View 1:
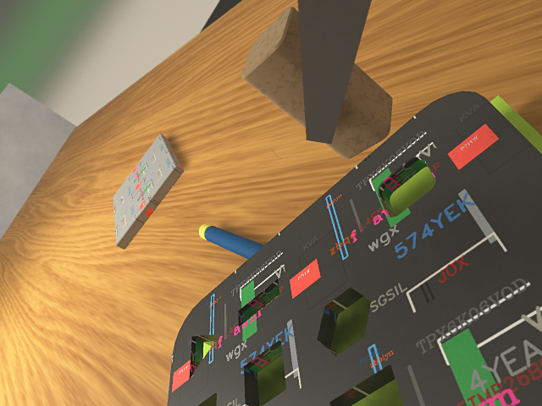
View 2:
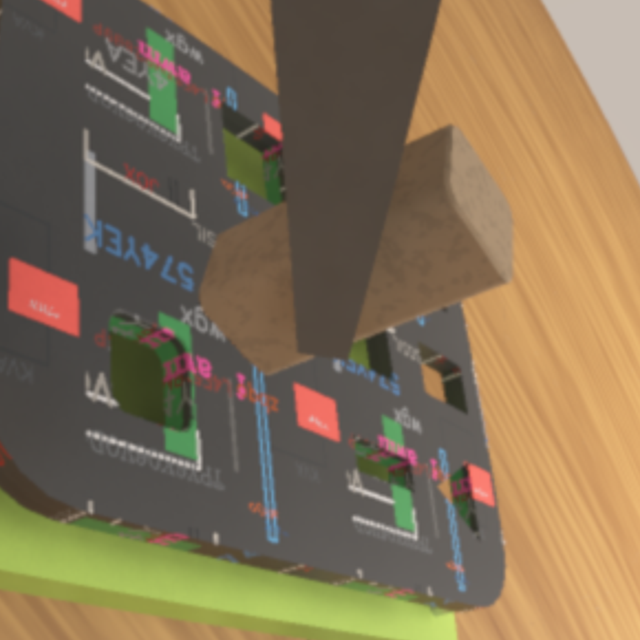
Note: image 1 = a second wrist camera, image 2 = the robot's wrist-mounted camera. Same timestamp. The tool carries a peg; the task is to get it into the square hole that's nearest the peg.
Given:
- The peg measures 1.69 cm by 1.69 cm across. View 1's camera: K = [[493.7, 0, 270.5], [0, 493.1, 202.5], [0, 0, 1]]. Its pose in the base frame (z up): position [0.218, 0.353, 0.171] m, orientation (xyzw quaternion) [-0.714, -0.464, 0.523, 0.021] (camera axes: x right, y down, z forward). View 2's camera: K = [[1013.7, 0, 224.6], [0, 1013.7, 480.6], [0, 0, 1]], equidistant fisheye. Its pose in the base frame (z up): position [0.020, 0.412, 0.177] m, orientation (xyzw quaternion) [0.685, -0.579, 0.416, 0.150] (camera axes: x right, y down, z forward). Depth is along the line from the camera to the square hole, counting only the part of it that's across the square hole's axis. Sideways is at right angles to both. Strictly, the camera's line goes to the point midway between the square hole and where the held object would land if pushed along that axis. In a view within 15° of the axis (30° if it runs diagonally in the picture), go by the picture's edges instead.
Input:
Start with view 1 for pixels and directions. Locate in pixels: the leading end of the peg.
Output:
(368, 128)
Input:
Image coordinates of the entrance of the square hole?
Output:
(404, 185)
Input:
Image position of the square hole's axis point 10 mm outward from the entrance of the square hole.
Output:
(384, 167)
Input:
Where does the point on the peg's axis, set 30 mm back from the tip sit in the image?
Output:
(290, 62)
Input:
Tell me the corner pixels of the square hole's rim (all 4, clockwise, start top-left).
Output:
(376, 187), (418, 152), (437, 183), (390, 220)
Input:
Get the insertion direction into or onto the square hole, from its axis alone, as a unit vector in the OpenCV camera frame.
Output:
[0.73, 0.52, 0.45]
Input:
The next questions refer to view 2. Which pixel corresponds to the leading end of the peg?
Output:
(242, 304)
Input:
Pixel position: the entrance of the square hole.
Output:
(152, 371)
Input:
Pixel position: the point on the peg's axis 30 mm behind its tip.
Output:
(427, 224)
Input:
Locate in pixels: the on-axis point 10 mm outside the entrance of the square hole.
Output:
(198, 348)
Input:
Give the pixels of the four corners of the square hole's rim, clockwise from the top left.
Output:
(110, 306), (187, 339), (193, 435), (113, 407)
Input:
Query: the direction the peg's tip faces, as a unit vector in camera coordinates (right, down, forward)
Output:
[-0.77, 0.25, 0.59]
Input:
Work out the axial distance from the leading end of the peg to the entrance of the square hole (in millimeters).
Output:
23.6 mm
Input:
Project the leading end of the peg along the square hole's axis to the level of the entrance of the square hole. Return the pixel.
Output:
(127, 361)
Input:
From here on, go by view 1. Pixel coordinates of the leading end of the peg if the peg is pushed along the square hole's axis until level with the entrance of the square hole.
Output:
(418, 174)
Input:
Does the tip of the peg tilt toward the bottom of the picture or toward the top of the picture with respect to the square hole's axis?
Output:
up
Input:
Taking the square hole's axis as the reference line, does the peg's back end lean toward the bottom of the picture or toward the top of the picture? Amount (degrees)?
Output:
down, 2°
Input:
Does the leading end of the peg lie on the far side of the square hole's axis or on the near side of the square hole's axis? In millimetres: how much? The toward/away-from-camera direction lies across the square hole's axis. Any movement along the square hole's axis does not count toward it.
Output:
near side, 1.1 mm
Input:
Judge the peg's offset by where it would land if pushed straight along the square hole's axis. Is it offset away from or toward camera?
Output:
Toward
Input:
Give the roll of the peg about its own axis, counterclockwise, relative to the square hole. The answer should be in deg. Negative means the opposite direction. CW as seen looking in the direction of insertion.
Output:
-23
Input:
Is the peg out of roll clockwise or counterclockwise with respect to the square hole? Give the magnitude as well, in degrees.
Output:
clockwise, 23°
